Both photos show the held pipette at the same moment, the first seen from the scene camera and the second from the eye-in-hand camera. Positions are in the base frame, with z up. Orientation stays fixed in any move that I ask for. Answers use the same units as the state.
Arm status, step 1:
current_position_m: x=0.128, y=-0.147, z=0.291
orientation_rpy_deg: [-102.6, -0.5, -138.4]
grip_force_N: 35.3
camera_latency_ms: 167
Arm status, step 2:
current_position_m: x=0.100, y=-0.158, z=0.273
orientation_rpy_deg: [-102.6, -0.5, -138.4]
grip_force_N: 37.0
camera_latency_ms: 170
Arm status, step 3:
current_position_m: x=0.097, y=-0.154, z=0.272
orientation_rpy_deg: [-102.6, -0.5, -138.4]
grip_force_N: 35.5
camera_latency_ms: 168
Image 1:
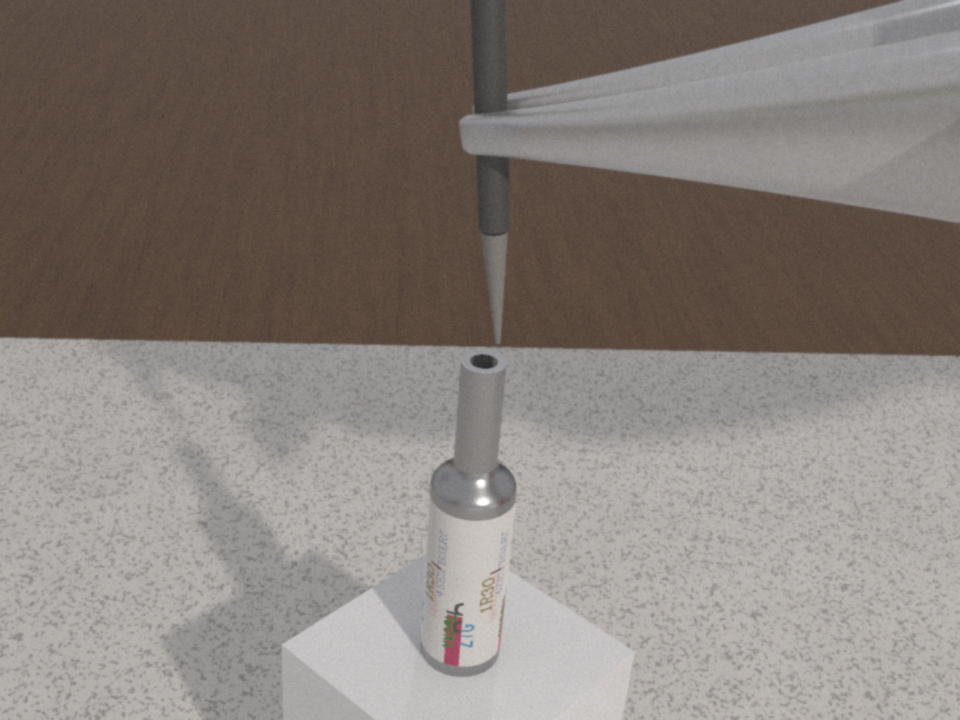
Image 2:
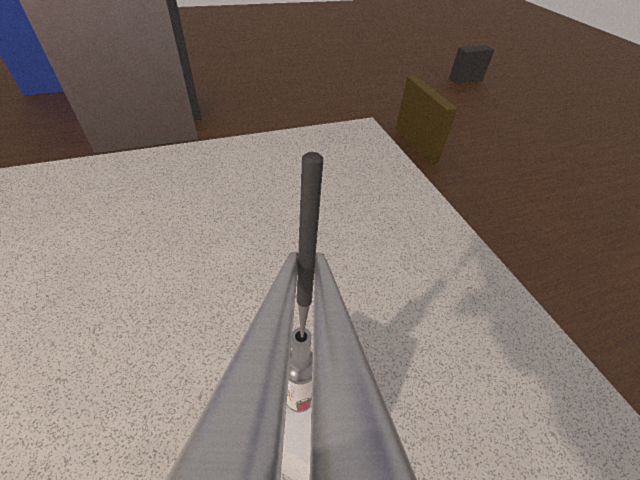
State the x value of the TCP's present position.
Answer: 0.097 m

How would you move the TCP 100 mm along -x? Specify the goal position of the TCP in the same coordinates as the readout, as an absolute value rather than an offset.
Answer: x=-0.003, y=-0.154, z=0.272

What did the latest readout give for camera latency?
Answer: 168 ms

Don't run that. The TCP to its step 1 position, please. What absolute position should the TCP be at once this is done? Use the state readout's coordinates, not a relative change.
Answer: x=0.128, y=-0.147, z=0.291
